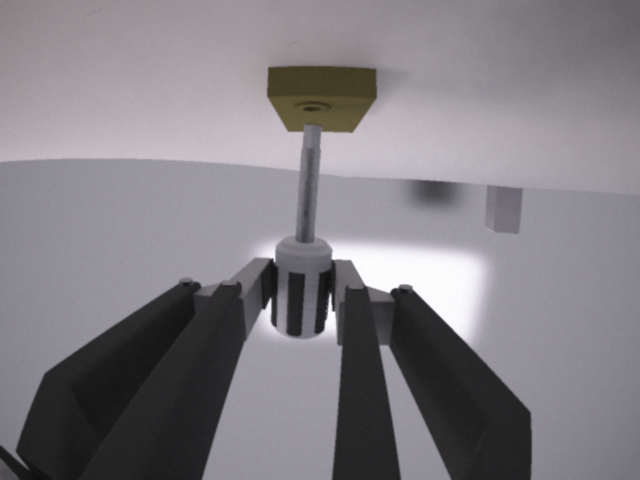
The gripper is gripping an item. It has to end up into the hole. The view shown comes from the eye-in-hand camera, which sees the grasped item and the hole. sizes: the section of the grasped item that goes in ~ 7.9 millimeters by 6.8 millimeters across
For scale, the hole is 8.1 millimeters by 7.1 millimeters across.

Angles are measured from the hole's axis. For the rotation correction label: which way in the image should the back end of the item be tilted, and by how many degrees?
Right, 4°
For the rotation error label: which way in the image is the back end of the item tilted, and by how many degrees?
Left, 4°
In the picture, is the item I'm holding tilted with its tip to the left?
No
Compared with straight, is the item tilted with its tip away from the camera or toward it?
It's tilted with its tip toward the camera.
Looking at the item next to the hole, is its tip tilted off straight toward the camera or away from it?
Its tip is tilted off toward the camera.
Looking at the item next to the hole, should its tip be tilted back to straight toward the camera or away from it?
Its tip should be tilted back away from the camera.
